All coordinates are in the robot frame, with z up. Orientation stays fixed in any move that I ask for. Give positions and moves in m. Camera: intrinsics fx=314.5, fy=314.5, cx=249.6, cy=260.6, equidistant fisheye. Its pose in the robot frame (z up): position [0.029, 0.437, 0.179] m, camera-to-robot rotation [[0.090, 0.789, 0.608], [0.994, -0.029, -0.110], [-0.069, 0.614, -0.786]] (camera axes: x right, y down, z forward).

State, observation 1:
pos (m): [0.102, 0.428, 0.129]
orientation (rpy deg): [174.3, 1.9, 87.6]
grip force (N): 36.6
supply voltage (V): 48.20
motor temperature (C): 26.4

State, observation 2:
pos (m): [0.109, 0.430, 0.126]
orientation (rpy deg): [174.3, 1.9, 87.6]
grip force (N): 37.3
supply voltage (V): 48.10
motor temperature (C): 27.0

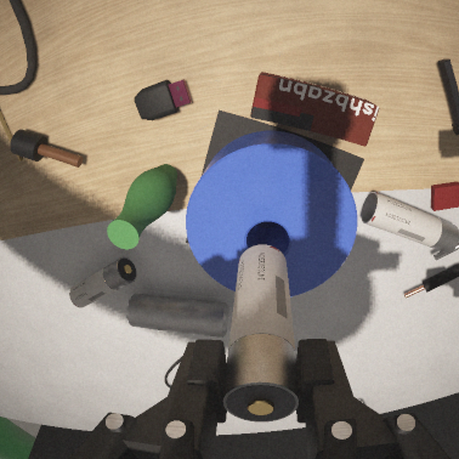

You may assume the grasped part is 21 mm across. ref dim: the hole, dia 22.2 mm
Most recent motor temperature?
27.0 C

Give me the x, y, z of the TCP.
[0.109, 0.430, 0.126]

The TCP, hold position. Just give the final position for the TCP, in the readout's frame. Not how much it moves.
[0.109, 0.430, 0.126]
